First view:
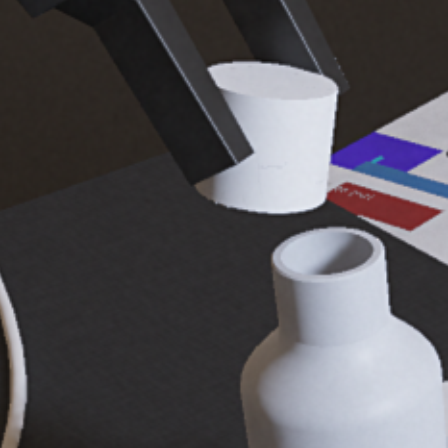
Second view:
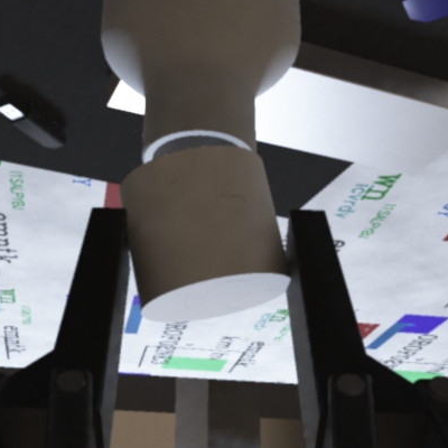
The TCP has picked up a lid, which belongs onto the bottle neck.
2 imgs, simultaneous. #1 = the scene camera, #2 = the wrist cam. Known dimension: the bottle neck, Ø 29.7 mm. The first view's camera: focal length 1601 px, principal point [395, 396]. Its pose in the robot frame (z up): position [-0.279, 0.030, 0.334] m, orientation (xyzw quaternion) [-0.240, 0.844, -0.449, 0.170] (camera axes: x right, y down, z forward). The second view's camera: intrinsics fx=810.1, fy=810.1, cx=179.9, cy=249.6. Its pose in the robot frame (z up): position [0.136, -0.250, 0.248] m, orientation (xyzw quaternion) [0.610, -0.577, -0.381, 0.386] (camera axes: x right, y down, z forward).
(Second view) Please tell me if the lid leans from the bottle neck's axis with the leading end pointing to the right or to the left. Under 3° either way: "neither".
Left
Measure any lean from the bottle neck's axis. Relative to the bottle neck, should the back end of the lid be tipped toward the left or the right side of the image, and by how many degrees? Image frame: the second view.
Toward the left side, 12 degrees
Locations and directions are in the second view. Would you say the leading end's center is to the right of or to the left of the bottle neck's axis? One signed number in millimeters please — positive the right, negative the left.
-2.0
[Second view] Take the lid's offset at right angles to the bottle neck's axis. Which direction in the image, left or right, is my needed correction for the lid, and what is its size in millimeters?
Right, 2.0 mm
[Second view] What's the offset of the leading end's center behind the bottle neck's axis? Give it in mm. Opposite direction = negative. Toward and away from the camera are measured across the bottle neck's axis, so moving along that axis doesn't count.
-17.7
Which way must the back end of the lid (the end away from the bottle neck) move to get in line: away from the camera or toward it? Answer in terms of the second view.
Toward it
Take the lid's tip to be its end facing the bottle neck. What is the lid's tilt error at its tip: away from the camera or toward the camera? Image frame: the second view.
The tip is off by 6° toward the camera.
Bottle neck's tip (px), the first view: [327, 252]
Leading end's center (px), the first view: [260, 190]
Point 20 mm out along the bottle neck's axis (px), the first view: [319, 182]
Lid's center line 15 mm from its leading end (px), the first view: [265, 135]
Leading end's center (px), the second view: [190, 179]
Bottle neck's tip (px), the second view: [199, 160]
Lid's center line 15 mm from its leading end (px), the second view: [203, 239]
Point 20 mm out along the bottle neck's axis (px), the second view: [198, 230]
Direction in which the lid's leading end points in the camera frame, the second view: [-0.19, -0.93, 0.31]
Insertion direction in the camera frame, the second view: [0.02, -0.91, 0.41]
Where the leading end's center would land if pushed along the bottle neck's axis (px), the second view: [191, 122]
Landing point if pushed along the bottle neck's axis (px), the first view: [267, 243]
